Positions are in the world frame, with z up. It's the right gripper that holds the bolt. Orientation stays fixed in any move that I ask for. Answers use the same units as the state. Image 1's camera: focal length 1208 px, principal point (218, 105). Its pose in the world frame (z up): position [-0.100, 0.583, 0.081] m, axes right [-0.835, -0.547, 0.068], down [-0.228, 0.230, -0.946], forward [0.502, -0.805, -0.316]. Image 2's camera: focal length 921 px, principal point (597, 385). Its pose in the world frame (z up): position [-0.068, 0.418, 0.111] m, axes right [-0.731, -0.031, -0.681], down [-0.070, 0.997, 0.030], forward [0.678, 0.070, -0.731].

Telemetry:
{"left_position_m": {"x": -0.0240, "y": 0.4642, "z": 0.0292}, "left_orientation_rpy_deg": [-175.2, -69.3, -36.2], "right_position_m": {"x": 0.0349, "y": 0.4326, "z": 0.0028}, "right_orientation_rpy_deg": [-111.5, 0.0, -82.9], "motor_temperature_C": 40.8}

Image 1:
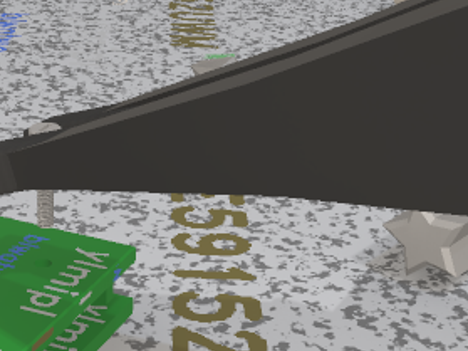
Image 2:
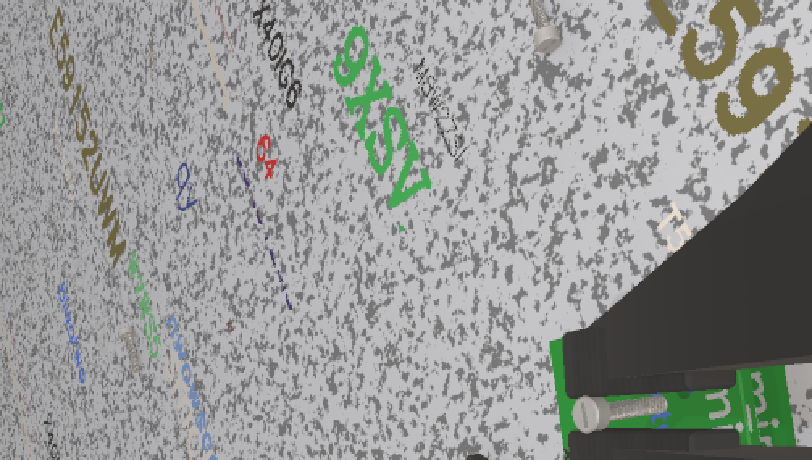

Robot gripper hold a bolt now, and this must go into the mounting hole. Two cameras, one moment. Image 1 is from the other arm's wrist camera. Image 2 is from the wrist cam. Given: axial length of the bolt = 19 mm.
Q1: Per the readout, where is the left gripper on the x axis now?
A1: -0.0240 m
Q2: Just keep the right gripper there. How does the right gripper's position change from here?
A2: {"x": 0.0000, "y": 0.0000, "z": 0.0000}
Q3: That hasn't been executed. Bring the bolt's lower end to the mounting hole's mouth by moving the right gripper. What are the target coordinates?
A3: {"x": 0.0371, "y": 0.4305, "z": -0.0062}
